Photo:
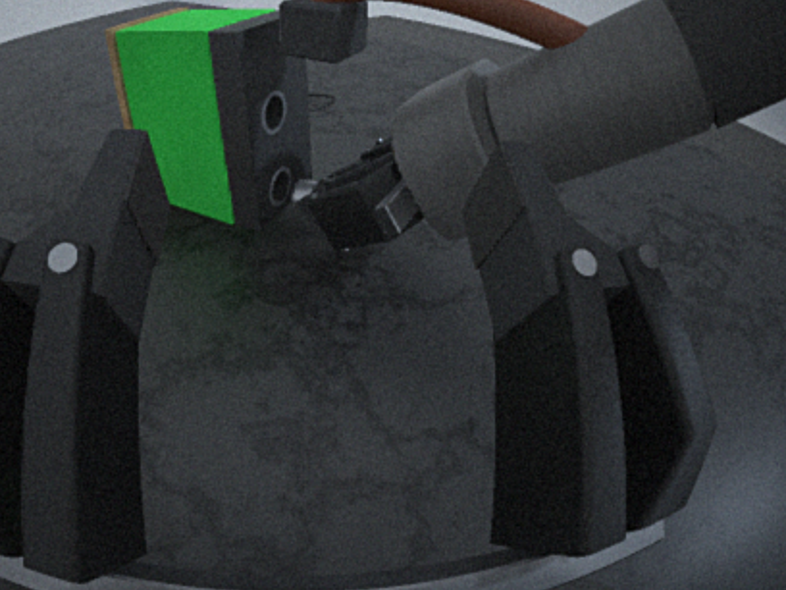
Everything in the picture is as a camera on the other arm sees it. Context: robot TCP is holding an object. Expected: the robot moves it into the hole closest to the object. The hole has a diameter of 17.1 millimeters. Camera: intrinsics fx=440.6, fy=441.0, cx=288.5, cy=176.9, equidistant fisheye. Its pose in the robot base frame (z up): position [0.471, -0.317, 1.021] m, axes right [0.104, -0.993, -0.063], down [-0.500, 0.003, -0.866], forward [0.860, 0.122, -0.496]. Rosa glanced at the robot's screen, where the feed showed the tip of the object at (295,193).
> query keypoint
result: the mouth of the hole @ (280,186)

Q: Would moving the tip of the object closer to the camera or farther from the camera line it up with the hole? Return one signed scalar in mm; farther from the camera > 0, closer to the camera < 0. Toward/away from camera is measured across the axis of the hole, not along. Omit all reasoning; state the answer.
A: -9.1

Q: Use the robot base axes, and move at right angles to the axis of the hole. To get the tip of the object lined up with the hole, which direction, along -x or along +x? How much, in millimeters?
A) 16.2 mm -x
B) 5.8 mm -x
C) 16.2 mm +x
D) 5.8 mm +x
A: B

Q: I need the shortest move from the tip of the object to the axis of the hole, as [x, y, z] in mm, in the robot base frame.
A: [-5.8, 2.7, 6.6]

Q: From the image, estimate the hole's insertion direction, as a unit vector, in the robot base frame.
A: [0.41, 0.91, 0.00]

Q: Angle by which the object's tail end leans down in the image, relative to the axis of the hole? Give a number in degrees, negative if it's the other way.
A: -4.4

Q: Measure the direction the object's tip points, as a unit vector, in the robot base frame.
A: [0.30, 0.96, 0.00]
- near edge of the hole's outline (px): (272,184)
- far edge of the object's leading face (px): (298,194)
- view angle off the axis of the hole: 61.4°
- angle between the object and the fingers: 37.2°
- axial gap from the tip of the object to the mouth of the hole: 4.8 mm
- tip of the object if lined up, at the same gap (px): (288,188)
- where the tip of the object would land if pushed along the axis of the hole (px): (287,191)
